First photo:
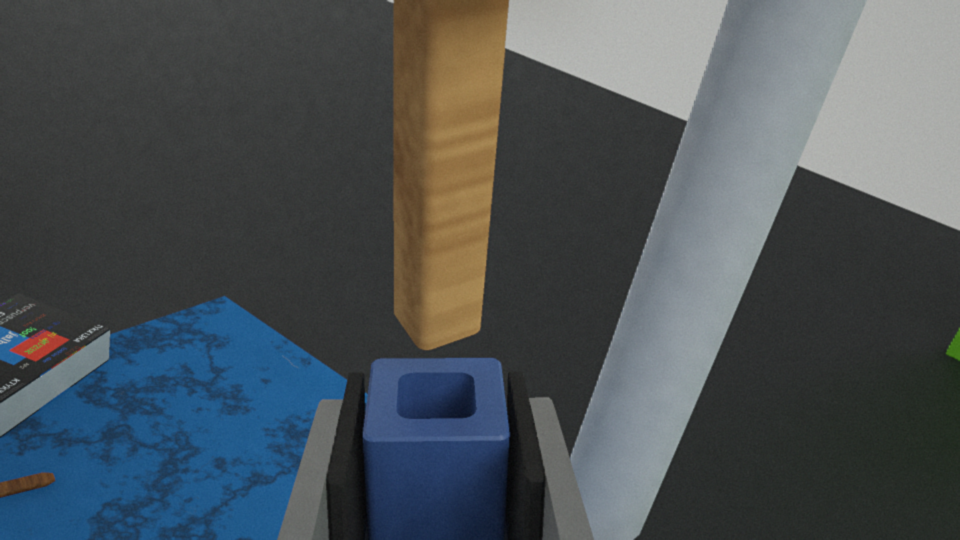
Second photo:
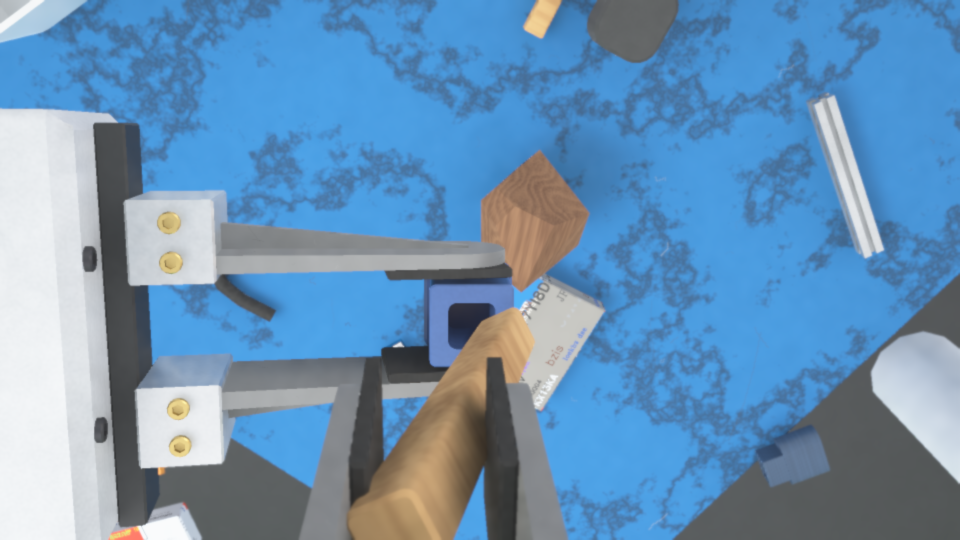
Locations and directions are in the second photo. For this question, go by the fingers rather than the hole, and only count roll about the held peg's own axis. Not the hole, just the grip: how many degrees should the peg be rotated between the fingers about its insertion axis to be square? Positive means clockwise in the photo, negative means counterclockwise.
28°
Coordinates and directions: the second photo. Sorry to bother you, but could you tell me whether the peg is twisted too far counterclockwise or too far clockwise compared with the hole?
Counterclockwise
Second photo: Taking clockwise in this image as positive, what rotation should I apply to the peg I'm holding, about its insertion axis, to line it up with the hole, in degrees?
+27°
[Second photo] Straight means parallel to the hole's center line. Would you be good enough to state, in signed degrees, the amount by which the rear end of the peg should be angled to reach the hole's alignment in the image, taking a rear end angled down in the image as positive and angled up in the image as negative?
-2°
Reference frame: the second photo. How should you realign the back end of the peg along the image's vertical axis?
Tilt it up
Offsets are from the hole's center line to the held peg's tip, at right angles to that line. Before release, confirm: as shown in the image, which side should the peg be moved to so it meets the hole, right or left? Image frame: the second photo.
Left
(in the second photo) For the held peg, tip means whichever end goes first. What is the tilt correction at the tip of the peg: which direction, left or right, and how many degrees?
Left, 13°
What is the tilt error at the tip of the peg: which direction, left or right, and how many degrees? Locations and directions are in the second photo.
Right, 13°
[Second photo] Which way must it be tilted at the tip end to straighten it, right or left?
left
